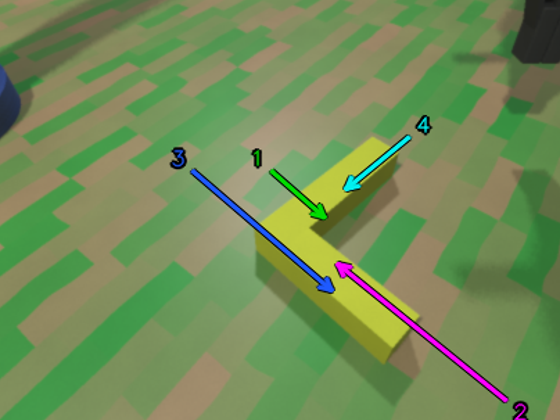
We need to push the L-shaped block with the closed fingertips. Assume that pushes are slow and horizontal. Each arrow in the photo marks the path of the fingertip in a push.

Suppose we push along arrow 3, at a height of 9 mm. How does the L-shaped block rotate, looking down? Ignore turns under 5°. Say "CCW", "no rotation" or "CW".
CCW
